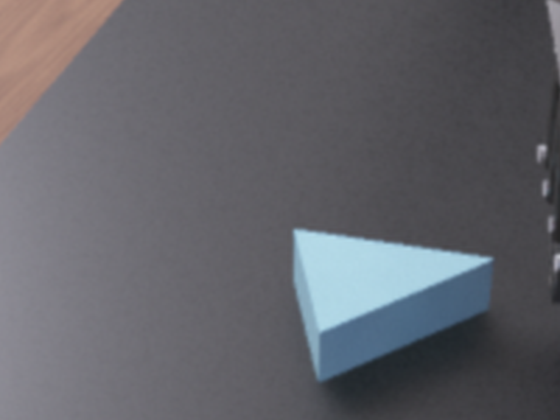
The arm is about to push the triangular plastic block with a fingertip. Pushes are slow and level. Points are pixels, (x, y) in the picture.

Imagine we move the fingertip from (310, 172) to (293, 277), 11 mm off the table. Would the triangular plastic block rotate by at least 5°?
Yes
